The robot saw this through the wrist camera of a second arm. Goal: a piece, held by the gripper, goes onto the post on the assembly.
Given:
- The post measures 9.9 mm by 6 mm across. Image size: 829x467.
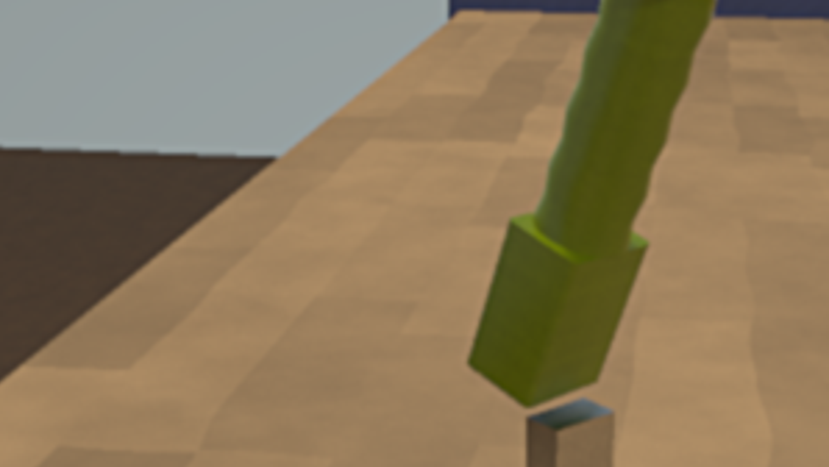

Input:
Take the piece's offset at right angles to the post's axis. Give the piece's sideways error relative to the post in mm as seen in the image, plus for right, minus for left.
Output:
-5.0 mm

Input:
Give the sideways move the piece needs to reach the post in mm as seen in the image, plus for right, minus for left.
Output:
+5.0 mm

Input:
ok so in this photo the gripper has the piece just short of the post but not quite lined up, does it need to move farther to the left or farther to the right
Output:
farther to the right

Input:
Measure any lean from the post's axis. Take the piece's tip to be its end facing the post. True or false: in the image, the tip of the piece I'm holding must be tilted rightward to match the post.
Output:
True

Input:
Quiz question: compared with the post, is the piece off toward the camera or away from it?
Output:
Away from it

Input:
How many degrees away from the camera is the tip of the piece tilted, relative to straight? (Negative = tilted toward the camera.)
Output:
9°

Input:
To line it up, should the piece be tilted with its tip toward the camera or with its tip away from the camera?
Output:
Tilt it 9° with its tip toward the camera.

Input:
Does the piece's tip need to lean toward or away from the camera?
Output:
It needs to lean toward the camera.

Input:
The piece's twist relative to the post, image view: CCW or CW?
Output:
CCW

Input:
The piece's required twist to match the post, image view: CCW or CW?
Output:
CW
